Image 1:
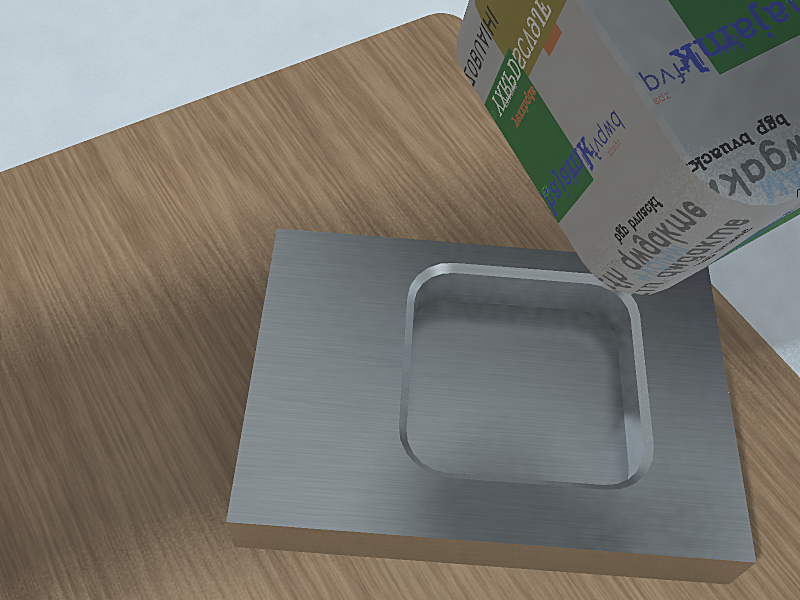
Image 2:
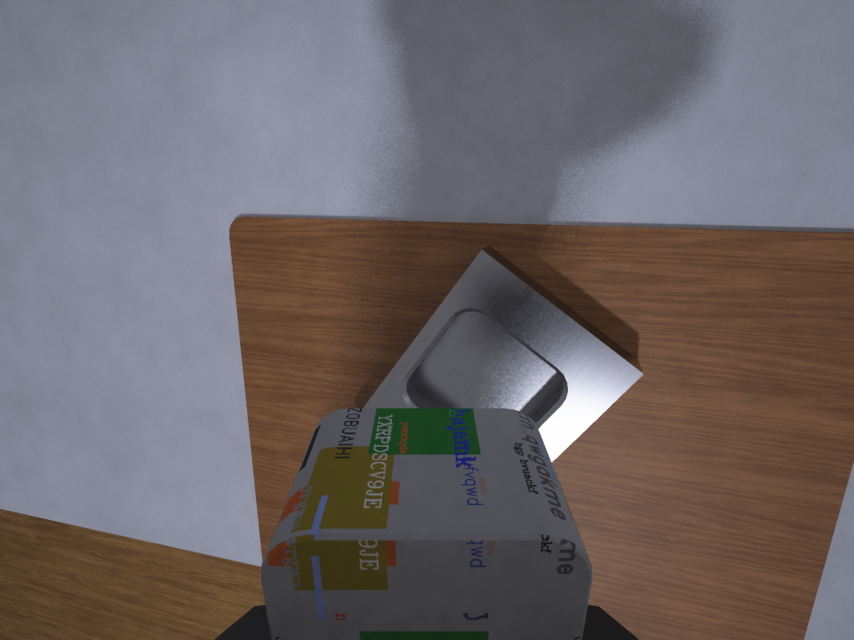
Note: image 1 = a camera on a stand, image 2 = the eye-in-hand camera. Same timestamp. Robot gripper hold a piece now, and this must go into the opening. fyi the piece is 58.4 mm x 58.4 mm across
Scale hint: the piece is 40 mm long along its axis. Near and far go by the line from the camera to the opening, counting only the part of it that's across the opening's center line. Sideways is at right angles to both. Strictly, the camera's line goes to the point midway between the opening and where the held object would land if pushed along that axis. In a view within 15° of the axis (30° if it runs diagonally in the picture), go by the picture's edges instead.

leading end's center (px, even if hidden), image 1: x=661, y=97
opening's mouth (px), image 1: x=525, y=367
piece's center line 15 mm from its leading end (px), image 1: x=698, y=51
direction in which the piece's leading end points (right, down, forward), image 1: [-0.12, 0.28, 0.95]
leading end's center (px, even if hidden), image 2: x=426, y=499
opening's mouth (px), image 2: x=479, y=390
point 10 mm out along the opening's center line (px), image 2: x=475, y=398
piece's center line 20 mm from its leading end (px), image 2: x=426, y=562
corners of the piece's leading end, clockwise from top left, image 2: x=312, y=409, x=541, y=409, x=523, y=576, x=329, y=576
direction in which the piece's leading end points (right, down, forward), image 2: [0.00, -0.35, 0.94]
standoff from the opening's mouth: 93.4 mm
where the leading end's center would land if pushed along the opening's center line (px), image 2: x=485, y=374
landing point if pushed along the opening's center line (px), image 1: x=555, y=361
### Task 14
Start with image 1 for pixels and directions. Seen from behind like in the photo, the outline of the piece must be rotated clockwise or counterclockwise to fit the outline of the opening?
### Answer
clockwise
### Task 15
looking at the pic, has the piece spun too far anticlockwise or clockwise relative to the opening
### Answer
anticlockwise
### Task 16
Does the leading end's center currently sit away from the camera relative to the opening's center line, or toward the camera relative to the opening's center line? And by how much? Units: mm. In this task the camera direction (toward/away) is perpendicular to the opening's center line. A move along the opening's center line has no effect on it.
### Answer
5.1 mm away
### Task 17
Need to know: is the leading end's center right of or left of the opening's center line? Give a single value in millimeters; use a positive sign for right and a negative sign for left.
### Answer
+6.7
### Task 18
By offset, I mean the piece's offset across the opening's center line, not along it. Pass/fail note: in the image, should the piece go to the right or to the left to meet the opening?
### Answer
To the left
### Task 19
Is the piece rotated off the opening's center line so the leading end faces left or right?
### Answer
left
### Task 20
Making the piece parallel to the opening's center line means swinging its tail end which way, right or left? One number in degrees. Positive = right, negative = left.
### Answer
-10
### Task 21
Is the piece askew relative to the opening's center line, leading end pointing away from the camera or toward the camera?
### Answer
away
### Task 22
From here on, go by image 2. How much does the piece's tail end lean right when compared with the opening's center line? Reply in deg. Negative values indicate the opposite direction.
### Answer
+18
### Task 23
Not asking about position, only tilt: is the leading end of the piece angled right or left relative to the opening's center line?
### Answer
left
